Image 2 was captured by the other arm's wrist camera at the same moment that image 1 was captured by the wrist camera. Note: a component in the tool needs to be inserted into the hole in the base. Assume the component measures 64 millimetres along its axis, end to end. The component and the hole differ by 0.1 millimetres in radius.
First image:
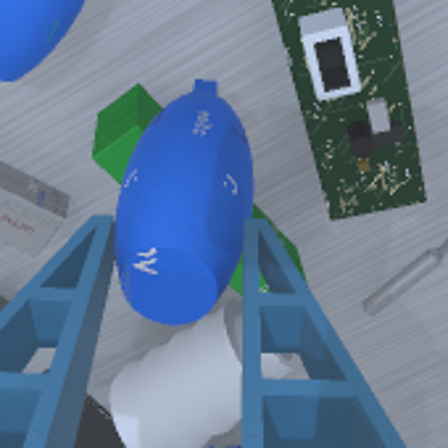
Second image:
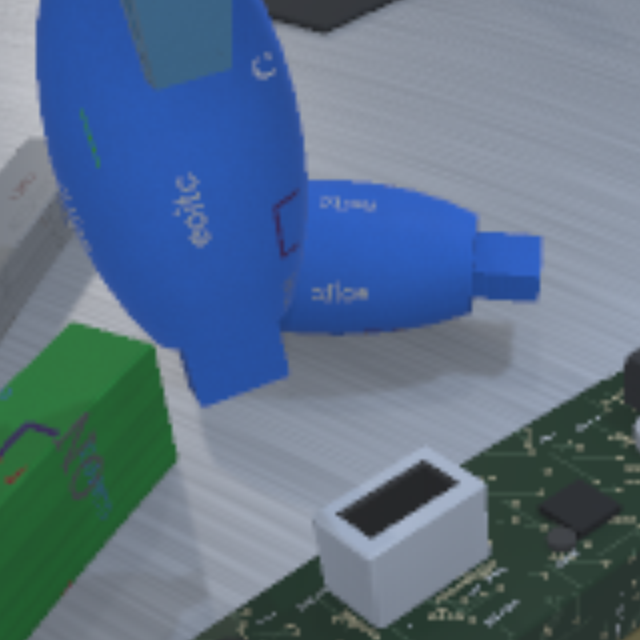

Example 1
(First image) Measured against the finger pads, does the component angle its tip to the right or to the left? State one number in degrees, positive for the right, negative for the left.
+3
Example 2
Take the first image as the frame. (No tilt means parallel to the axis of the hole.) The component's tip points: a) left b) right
b
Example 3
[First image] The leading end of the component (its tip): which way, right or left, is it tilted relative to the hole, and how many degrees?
Right, 3°
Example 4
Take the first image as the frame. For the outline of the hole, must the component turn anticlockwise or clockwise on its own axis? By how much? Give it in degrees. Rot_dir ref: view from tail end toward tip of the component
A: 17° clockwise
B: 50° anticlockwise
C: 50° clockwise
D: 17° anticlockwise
D
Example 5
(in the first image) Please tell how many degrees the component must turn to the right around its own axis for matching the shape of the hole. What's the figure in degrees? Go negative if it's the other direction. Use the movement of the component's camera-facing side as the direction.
-17
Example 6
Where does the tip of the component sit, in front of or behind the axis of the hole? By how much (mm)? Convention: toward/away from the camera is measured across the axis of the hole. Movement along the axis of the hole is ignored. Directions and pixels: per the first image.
behind, 7 mm
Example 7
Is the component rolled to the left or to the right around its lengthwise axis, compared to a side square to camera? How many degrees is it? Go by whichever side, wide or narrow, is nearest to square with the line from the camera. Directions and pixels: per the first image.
left, 10°
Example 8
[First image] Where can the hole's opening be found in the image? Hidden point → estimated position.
[332, 65]
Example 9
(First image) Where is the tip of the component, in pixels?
[207, 101]
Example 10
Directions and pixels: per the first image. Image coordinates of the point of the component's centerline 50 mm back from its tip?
[180, 233]
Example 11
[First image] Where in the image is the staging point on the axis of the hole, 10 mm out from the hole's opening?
[337, 84]
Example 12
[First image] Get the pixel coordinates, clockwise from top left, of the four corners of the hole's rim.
[315, 44], [338, 39], [348, 85], [326, 90]
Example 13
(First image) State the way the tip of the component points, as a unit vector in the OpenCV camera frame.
[0.07, -0.52, 0.85]
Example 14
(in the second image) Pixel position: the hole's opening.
[398, 497]
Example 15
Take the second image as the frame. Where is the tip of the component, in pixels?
[239, 383]
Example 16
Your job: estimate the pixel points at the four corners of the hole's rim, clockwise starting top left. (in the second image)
[341, 513], [423, 462], [454, 482], [371, 535]
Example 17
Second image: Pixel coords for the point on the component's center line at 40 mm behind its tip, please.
[172, 123]
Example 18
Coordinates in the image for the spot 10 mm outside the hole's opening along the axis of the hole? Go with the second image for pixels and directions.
[389, 434]
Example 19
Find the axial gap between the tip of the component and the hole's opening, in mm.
3 mm
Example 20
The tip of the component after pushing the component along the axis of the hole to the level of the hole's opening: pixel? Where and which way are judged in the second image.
[243, 398]
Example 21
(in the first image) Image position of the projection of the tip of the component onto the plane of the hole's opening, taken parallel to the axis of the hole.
[207, 96]
